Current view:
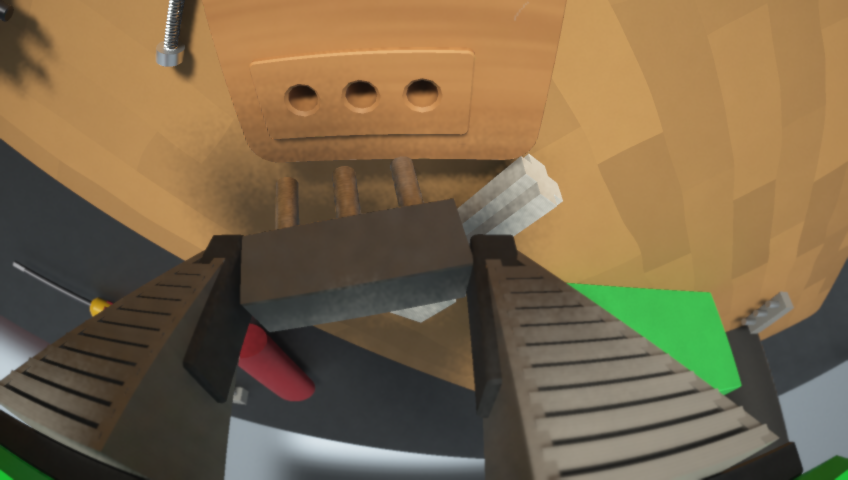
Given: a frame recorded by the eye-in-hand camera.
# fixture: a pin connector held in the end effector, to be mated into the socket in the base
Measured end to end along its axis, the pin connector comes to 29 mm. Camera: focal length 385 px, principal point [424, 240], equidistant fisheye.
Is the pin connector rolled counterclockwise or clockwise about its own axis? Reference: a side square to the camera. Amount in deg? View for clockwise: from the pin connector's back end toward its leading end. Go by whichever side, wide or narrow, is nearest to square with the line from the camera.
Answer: counterclockwise, 4 degrees

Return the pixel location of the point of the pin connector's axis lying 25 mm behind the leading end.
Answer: [358, 283]

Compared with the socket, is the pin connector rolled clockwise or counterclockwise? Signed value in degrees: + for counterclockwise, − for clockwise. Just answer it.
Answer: 0

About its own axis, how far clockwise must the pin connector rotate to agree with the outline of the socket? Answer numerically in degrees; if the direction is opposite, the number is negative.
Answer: 0

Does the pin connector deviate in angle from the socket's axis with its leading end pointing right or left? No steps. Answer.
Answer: left

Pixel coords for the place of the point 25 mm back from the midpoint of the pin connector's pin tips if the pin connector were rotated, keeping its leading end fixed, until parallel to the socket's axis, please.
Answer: [323, 277]

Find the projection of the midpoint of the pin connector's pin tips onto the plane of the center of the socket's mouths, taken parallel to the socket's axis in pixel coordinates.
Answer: [348, 150]

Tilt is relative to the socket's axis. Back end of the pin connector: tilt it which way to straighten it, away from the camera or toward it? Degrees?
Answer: Toward the camera, 2°

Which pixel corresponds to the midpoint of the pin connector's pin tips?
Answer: [343, 174]

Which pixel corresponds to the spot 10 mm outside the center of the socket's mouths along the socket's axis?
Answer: [353, 125]

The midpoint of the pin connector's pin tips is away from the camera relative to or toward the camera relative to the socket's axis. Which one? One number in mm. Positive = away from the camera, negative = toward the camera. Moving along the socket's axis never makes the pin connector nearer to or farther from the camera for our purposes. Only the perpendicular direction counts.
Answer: 14.1

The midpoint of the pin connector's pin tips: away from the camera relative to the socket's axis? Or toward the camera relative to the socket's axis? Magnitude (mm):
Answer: away, 14.1 mm

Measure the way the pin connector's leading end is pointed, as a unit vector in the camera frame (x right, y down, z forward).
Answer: [-0.21, -0.83, 0.51]

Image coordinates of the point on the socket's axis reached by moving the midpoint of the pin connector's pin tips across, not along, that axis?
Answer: [355, 118]
